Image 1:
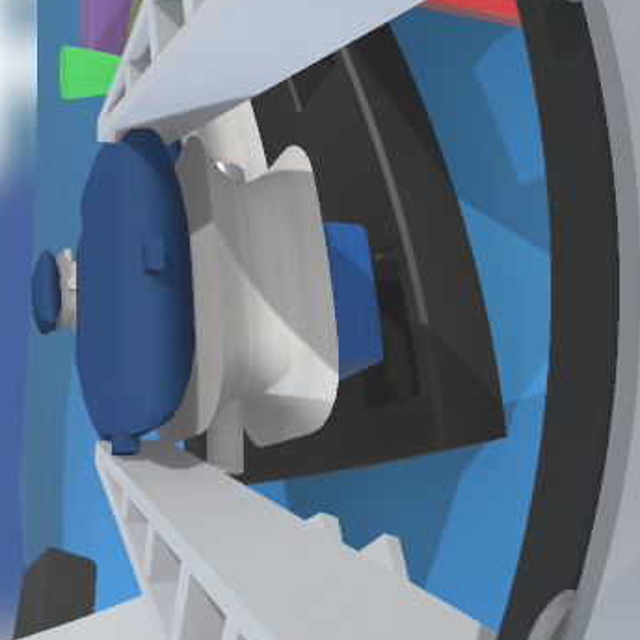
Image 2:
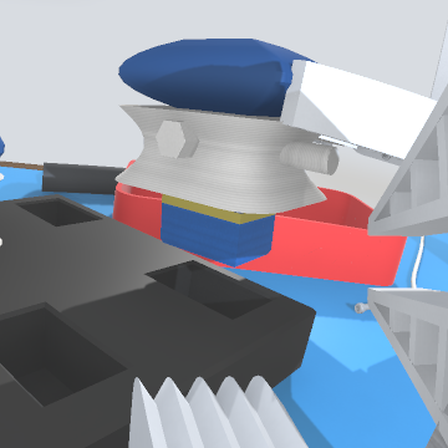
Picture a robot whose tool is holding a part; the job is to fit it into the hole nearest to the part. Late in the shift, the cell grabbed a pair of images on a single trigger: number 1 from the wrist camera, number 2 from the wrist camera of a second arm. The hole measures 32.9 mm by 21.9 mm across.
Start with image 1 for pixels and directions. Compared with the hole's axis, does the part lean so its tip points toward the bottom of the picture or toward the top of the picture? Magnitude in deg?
Down, 3 deg

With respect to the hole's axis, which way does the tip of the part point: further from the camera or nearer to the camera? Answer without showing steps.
Nearer

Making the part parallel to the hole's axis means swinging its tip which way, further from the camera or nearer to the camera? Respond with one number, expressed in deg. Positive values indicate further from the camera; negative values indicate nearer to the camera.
4

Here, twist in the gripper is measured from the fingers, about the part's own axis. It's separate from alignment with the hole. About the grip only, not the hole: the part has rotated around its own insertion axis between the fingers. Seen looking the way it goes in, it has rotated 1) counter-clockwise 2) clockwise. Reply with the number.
1

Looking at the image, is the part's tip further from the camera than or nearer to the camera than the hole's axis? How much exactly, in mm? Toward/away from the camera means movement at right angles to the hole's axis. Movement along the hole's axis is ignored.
Nearer, 4.0 mm

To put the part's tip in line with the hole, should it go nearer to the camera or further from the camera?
Further
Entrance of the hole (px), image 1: (378, 332)
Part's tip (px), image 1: (355, 305)
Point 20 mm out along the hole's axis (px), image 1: (310, 335)
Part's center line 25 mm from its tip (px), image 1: (257, 300)
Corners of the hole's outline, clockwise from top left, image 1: (342, 281), (390, 247), (417, 393), (363, 411)
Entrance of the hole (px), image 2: (210, 286)
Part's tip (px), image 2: (214, 248)
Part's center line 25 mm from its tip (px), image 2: (221, 169)
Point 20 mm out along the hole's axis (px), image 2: (221, 224)
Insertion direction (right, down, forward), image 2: [-0.18, 0.92, 0.34]
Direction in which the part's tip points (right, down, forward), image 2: [-0.09, 0.94, 0.34]
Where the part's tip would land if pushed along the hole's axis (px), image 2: (209, 276)
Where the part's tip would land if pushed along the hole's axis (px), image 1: (388, 304)
